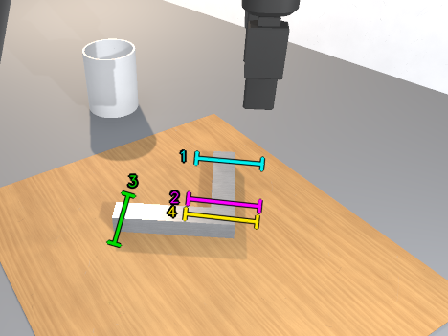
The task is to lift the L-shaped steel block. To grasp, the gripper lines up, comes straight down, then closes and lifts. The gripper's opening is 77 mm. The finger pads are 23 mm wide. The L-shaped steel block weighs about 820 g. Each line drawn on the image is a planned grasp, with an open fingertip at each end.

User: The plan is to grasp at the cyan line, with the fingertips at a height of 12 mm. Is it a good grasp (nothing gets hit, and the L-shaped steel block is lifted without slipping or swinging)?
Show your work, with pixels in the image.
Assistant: Open fingertips: (196, 158) and (262, 164)
Way in: clear.
The fingers overlap it by 7 mm from their tips.
Width at the pads: 24 mm
Once gripped, the pads press on it head-on.
Weight: about 820 g
Center of mass: (197, 203), 83 mm horizontally from the middle of where it's gripped
That's more twist than the pads can resist.
Answer: No.
